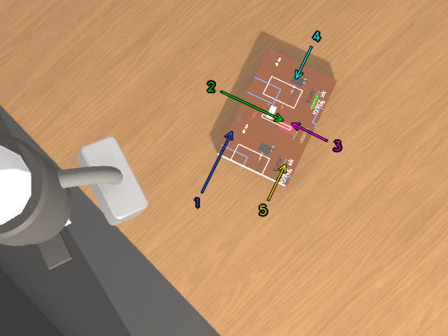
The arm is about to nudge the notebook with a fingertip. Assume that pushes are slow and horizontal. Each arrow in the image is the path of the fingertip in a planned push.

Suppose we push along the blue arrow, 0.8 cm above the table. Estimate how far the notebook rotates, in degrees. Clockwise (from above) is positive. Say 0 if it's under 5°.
14

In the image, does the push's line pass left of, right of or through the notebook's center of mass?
Left of it

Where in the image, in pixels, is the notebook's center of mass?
[277, 117]

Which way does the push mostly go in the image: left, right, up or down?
up

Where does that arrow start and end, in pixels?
From [202, 192] to [231, 132]
